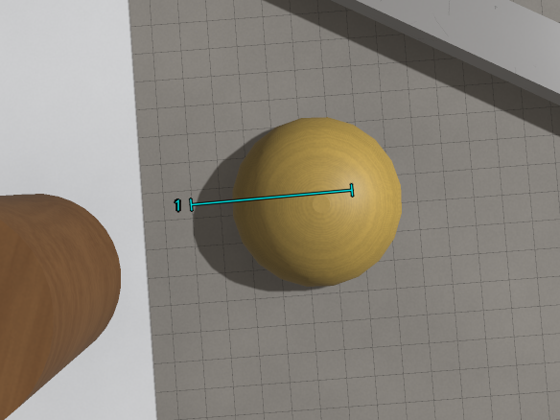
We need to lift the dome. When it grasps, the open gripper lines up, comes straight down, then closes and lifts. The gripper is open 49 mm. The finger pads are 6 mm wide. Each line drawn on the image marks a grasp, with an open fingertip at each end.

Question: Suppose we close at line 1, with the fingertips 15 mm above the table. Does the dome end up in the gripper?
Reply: No.
